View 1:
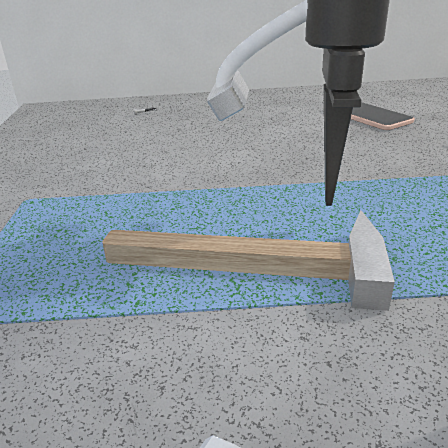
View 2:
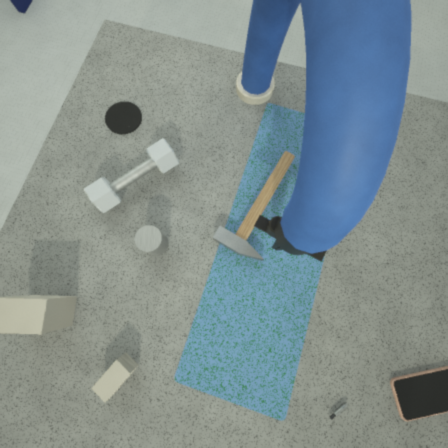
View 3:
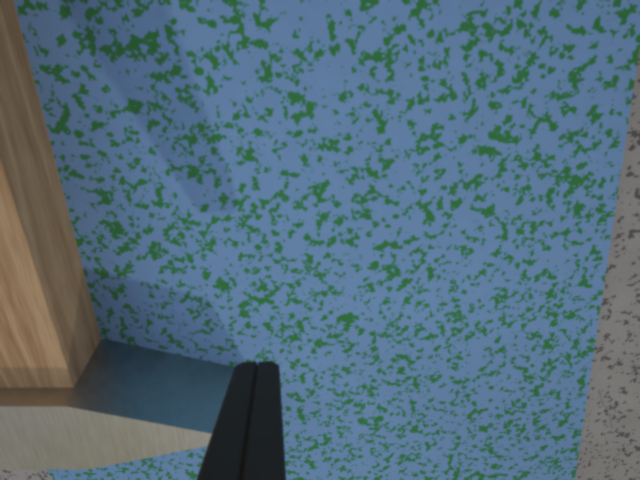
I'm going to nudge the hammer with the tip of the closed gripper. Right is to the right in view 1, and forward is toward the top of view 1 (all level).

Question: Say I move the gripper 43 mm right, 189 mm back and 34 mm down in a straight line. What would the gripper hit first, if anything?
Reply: The hammer
